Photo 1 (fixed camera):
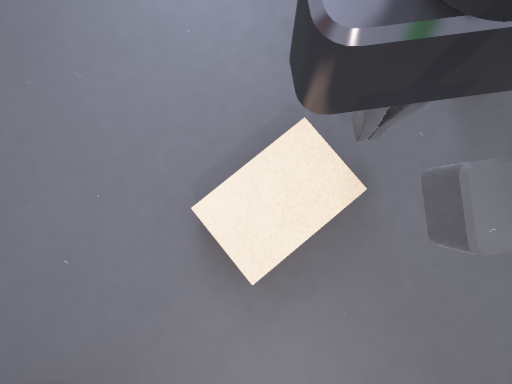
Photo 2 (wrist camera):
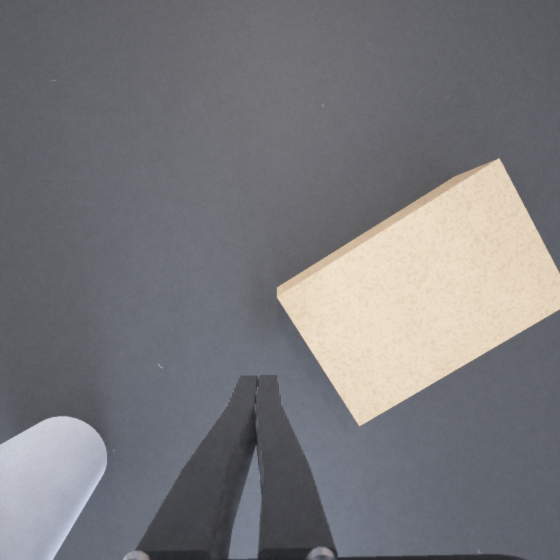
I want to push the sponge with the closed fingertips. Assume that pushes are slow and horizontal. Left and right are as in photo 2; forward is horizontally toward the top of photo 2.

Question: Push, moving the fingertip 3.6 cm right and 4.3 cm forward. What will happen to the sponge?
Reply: It slides, and turns clockwise by about 15° (seen from above).

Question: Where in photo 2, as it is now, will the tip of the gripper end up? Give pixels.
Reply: (339, 301)
